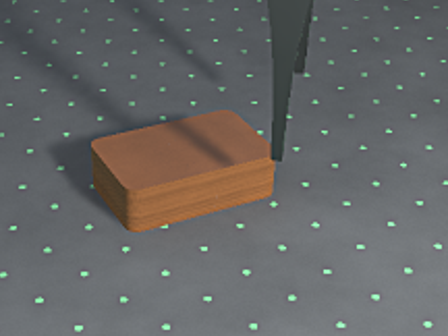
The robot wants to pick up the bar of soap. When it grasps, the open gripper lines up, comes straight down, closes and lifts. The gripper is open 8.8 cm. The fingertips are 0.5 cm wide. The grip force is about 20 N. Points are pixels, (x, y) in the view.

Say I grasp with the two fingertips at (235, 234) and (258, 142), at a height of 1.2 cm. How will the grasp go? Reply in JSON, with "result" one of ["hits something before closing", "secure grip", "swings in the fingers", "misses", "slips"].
{"result": "slips"}
